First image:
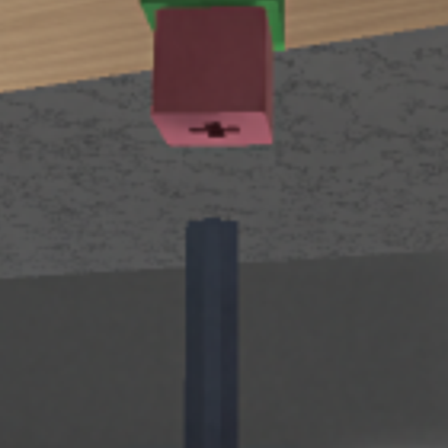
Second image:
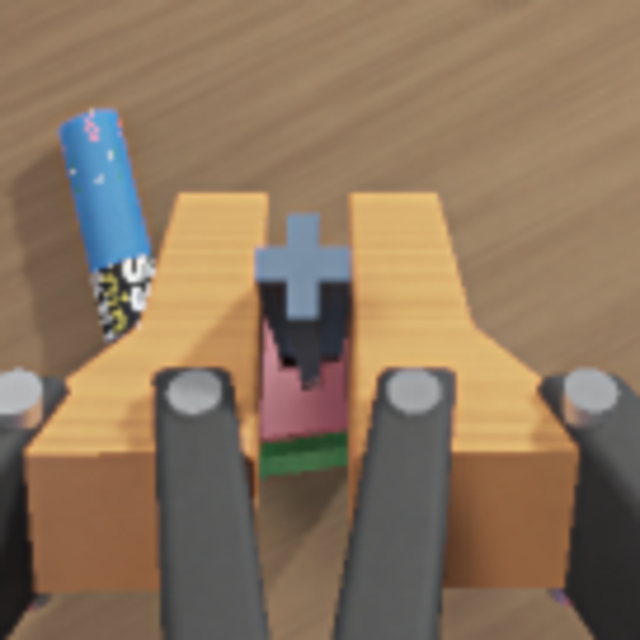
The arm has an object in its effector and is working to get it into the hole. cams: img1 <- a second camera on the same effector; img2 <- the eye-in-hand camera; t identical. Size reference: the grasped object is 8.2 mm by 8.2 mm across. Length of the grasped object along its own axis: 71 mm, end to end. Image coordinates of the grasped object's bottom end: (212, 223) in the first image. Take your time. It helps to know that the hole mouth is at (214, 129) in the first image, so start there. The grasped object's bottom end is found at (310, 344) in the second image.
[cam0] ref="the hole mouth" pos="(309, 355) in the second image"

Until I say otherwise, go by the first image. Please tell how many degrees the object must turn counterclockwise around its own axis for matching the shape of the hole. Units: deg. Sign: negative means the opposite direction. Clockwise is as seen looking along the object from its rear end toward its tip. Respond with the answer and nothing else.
7

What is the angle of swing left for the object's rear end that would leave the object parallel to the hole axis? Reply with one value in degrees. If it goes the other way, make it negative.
1

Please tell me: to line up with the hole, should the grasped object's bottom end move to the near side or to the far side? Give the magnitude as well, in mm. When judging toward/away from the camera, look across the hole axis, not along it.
0 mm
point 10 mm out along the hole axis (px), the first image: (213, 188)
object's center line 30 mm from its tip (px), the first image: (211, 416)
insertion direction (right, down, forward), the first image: [0.01, -0.95, 0.30]
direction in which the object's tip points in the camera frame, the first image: [-0.01, -0.95, 0.31]
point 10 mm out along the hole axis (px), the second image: (310, 348)
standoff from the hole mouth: 16 mm
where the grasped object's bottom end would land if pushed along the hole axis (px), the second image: (309, 355)
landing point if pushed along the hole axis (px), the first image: (214, 129)
